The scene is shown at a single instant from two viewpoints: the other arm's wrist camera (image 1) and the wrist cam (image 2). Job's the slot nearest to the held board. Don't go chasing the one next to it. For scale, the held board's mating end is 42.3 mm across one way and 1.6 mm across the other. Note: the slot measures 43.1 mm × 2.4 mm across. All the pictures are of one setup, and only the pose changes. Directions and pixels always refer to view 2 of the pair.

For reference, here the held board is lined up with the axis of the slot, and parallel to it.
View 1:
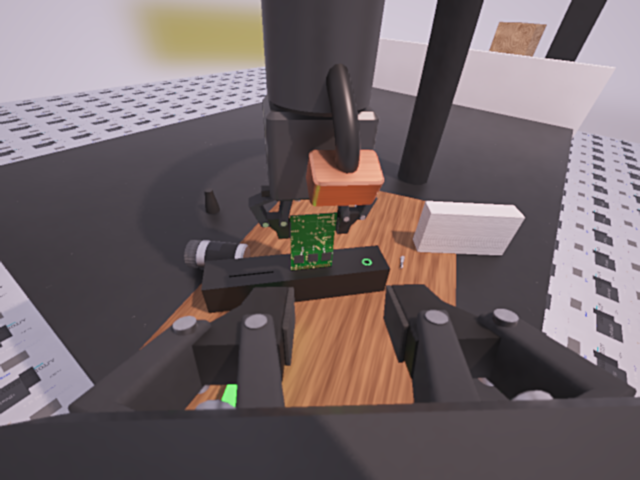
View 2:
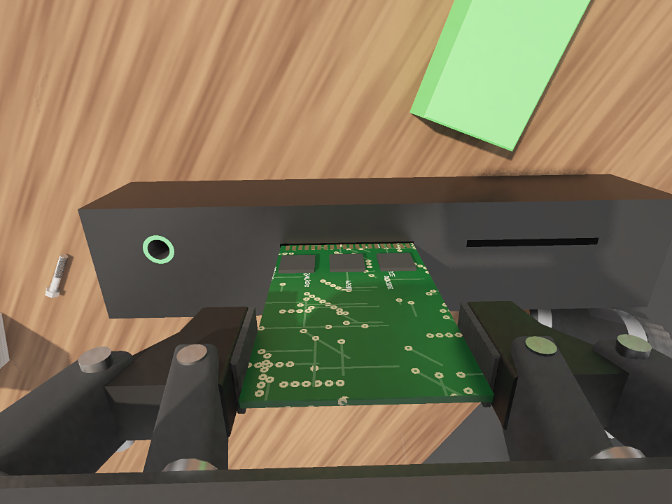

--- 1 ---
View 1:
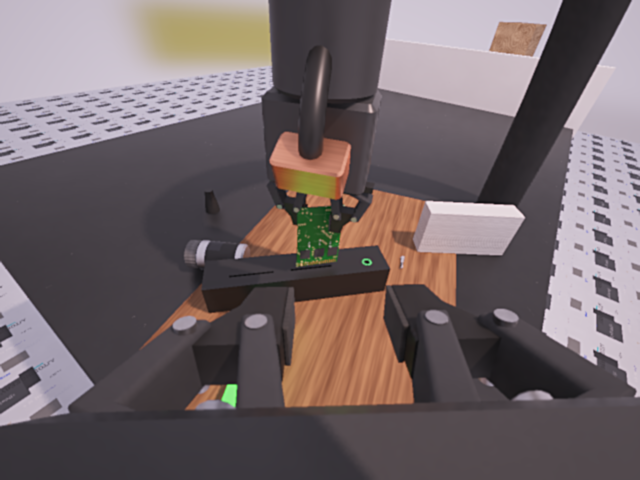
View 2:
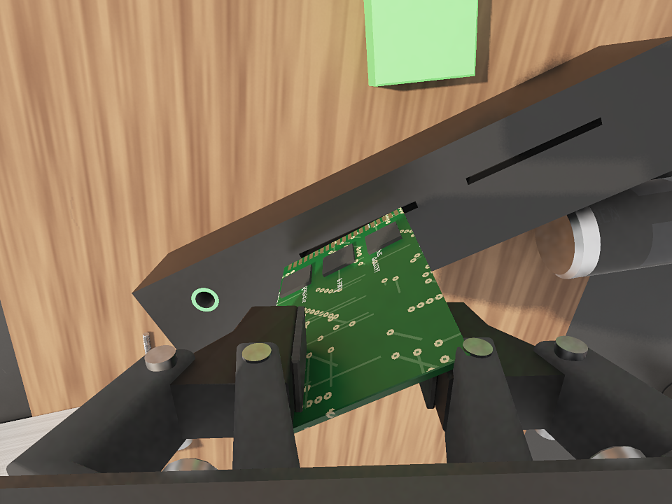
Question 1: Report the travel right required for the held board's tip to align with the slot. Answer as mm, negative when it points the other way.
+5

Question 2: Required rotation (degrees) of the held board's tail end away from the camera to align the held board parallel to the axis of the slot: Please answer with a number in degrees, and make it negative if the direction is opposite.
-2.7

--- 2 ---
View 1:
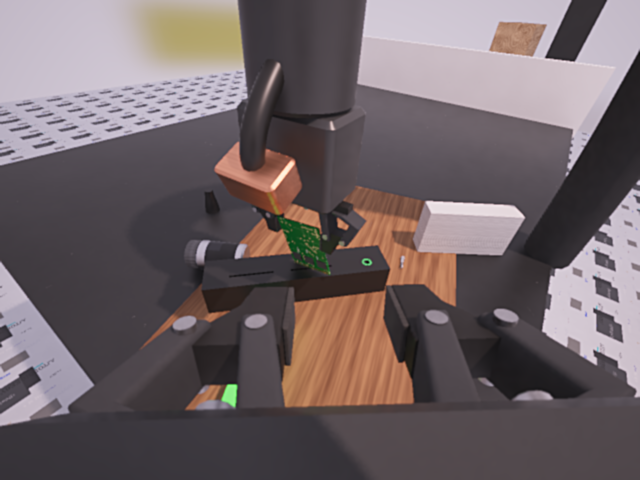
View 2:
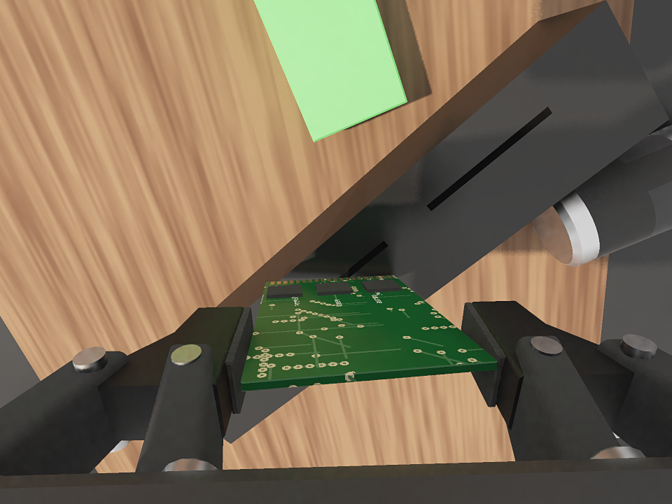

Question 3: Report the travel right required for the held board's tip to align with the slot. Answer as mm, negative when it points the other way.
+2

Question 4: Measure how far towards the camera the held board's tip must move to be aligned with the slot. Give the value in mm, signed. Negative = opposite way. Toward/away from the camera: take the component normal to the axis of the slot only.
-2

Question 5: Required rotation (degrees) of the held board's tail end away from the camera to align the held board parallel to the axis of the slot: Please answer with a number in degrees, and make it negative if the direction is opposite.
+13.8

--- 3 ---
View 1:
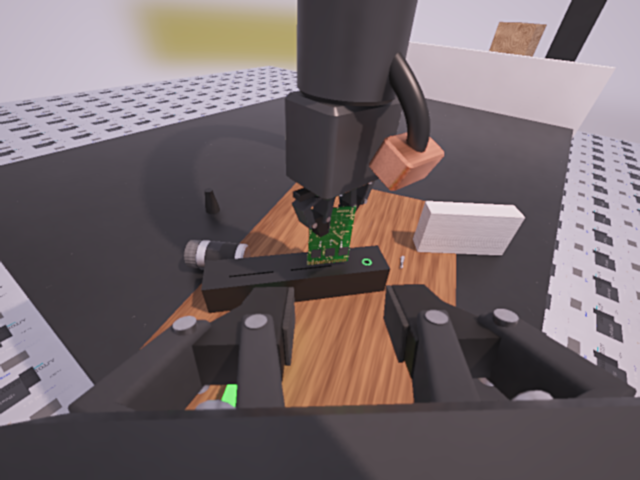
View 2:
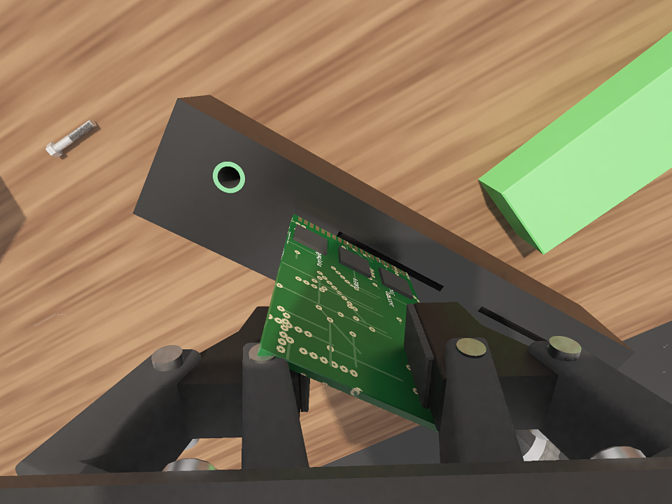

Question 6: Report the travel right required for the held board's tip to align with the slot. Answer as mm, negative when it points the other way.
+11

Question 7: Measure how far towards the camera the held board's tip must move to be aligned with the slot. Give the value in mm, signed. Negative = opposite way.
-12

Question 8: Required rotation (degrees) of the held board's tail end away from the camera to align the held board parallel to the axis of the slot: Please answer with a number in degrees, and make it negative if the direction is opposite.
0.0

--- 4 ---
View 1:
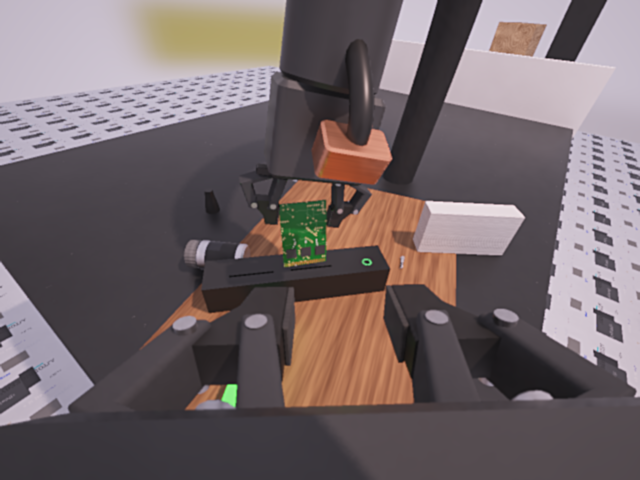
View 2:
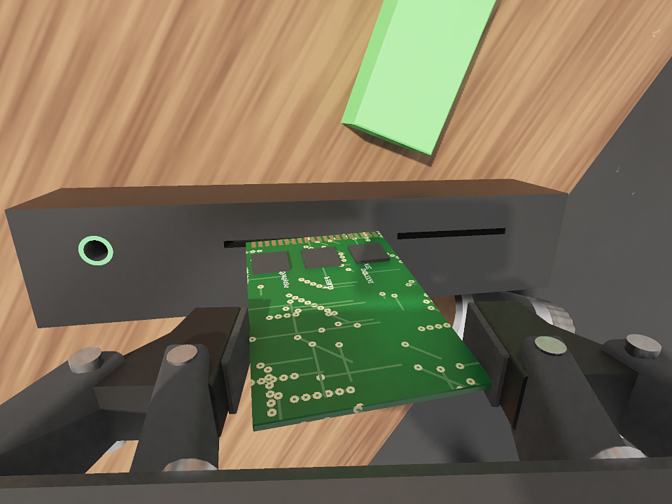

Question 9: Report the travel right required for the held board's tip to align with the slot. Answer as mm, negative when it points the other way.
-8

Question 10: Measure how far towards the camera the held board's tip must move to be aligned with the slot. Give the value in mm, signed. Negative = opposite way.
-2

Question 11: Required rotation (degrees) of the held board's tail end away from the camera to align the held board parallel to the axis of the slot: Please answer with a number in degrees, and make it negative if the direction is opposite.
-8.0

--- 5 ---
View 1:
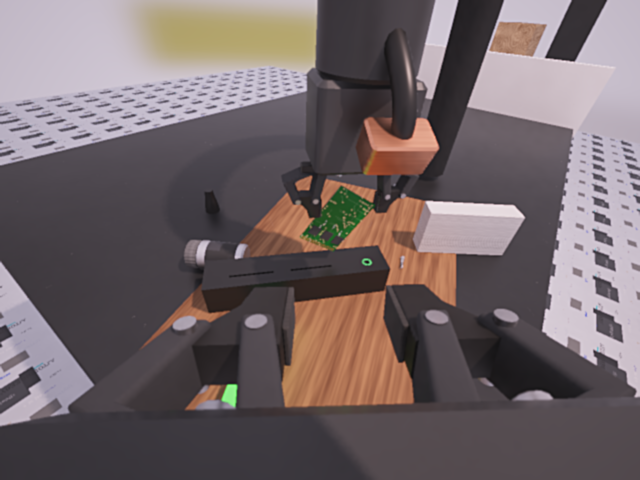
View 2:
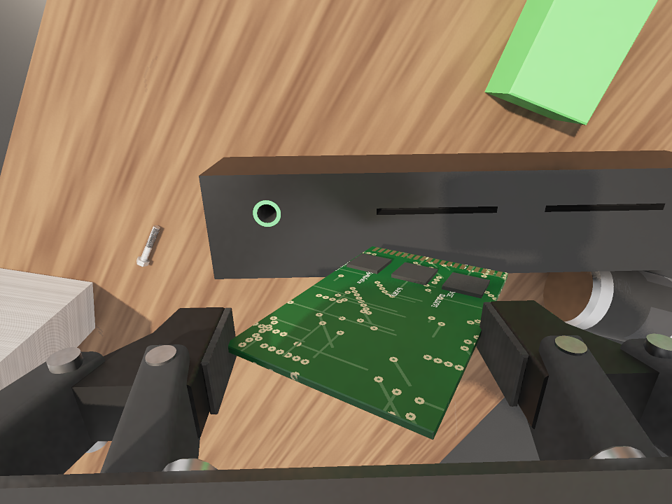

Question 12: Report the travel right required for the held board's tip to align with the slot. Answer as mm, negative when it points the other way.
+6

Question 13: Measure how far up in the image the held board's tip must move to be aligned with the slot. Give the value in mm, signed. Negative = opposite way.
+9

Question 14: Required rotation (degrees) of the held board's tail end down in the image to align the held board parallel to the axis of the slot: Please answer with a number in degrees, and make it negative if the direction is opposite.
+2.5
